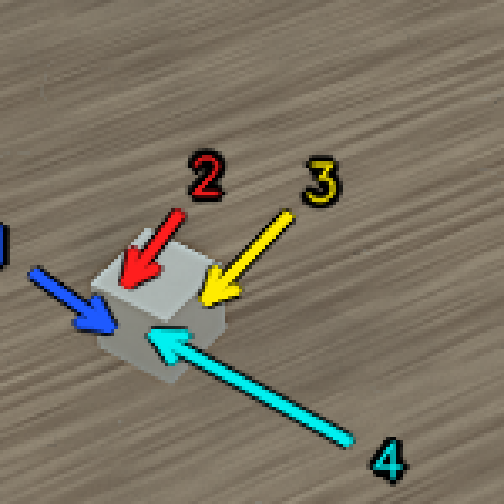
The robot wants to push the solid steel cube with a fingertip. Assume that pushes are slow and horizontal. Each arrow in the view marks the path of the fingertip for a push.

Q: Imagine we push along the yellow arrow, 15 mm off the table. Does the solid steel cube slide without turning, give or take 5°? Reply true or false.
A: false
